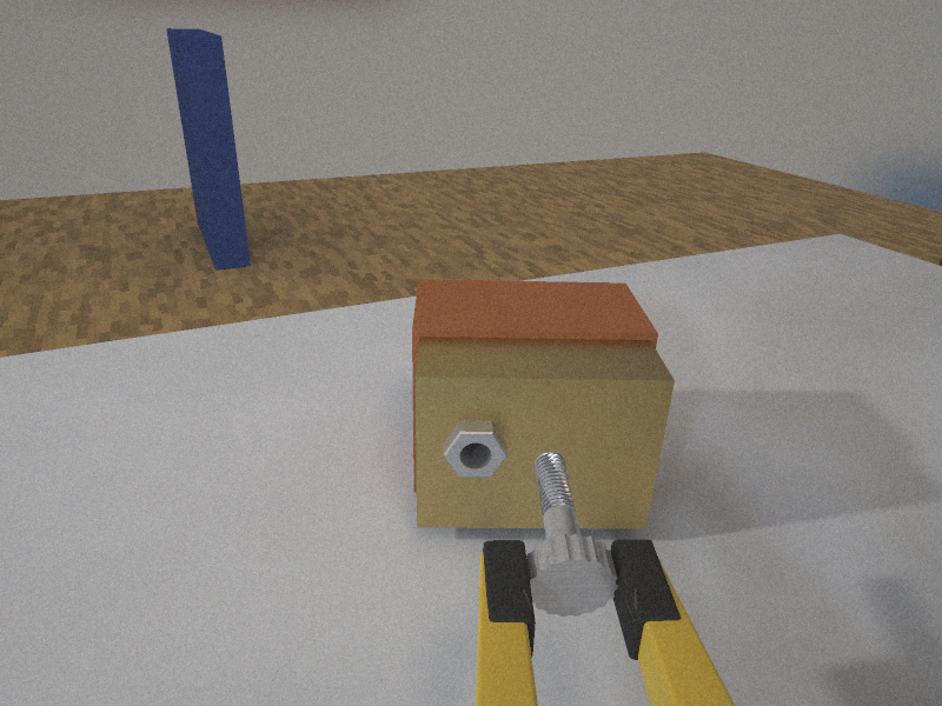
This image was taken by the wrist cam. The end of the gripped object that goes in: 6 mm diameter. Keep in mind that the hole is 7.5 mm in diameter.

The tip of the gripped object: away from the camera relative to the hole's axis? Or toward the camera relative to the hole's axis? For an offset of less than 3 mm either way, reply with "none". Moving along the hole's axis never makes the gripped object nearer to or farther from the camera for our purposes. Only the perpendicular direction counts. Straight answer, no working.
toward
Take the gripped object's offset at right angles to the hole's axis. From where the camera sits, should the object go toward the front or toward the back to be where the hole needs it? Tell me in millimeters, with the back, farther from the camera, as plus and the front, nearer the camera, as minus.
+13 mm
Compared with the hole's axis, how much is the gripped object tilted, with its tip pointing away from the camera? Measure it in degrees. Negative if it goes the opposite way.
-7
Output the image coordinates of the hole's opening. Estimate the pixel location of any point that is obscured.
(475, 456)
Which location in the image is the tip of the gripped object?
(549, 462)
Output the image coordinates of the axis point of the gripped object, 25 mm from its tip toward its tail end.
(569, 568)
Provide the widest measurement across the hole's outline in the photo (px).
32 px
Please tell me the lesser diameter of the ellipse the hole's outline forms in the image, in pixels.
26 px
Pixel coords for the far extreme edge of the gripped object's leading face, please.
(550, 473)
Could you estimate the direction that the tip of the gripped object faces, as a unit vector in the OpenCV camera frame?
[-0.03, -0.55, 0.83]
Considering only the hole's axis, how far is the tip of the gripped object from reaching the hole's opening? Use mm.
23 mm
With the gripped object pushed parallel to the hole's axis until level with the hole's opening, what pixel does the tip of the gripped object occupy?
(536, 400)
